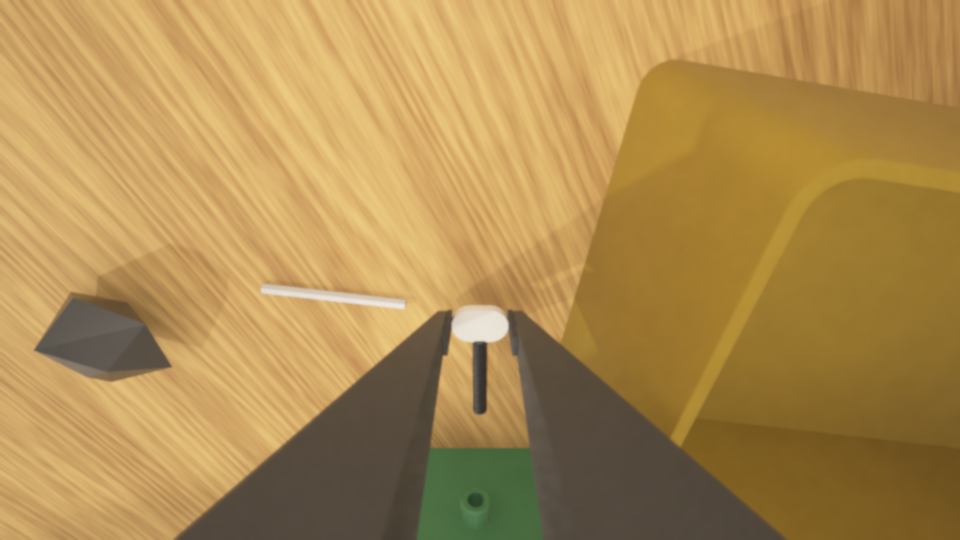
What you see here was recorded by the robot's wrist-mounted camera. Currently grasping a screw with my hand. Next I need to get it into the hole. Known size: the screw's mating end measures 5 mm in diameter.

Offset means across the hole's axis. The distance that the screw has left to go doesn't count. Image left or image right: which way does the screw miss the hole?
Image right

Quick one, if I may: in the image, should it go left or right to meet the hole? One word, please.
left

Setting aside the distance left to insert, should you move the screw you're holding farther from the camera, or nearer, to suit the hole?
Nearer
